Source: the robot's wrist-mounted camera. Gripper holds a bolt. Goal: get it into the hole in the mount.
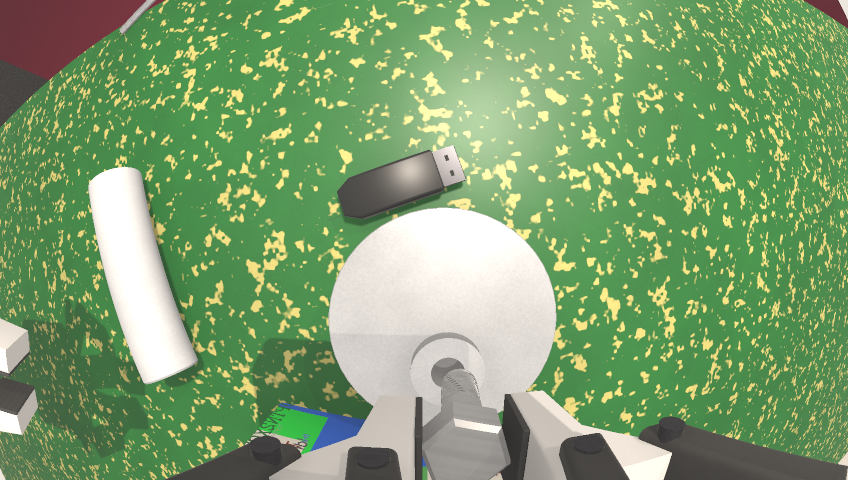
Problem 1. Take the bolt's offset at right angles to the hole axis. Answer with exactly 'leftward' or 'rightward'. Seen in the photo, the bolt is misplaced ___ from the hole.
rightward
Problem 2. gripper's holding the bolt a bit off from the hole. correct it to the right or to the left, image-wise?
to the left
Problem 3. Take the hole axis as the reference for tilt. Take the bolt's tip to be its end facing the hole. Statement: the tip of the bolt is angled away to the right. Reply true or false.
true
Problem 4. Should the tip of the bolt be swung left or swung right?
It should be swung left.
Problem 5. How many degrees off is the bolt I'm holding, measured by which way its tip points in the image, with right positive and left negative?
3°
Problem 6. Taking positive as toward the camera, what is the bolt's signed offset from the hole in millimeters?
+2 mm
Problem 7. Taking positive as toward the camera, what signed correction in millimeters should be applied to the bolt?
-2 mm
